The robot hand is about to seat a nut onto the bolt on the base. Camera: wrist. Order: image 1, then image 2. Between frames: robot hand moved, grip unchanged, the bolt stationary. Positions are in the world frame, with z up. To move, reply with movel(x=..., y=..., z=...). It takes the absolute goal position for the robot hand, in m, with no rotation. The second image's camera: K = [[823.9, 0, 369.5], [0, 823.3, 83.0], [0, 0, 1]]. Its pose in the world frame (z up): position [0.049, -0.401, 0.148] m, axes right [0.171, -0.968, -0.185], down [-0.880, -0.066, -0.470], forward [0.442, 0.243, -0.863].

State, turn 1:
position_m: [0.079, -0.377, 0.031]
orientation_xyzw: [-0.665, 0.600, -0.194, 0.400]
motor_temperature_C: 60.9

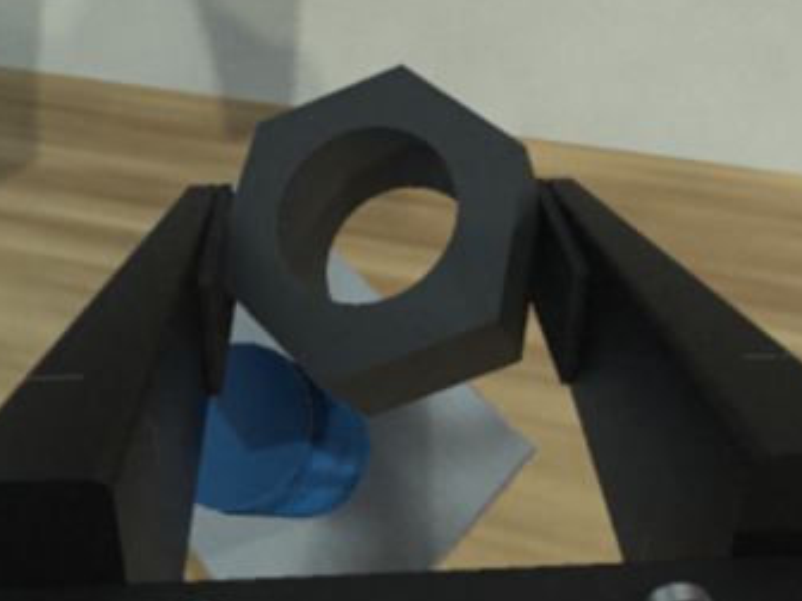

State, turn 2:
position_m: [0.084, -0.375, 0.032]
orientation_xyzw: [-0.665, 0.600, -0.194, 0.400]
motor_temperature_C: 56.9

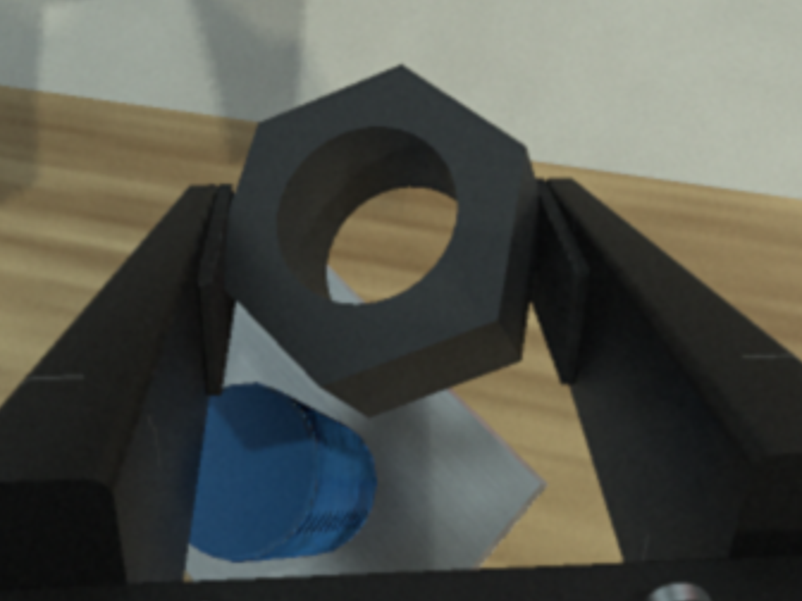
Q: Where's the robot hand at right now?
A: [0.084, -0.375, 0.032]
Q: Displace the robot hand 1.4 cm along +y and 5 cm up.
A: movel(x=0.084, y=-0.361, z=0.082)
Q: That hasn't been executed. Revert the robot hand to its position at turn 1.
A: movel(x=0.079, y=-0.377, z=0.031)
